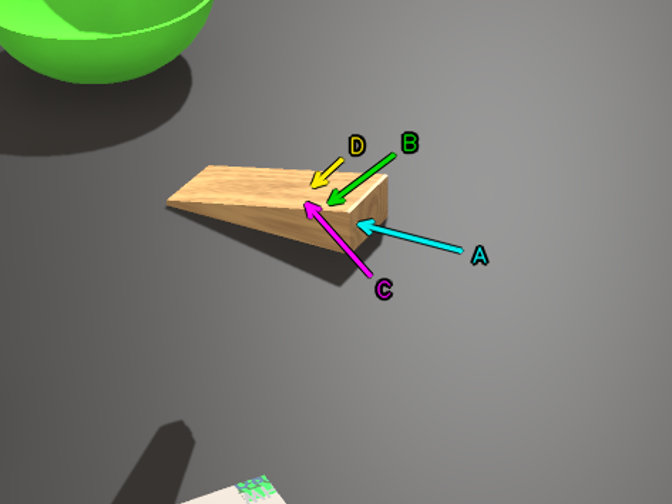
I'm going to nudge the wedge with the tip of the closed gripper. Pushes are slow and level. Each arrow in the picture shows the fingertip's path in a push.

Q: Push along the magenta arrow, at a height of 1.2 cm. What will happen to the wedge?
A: It slides, and turns counterclockwise by about 15° (seen from above).
